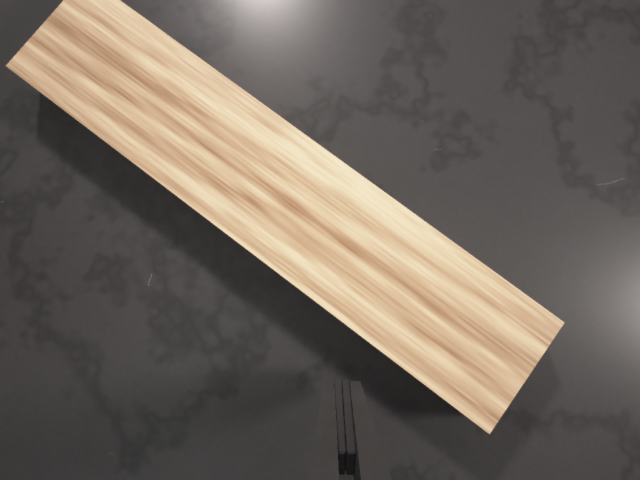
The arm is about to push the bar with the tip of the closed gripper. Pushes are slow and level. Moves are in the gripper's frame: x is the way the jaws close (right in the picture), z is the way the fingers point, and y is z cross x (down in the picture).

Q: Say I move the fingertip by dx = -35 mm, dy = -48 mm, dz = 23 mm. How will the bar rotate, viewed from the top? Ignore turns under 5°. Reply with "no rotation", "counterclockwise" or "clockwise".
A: no rotation
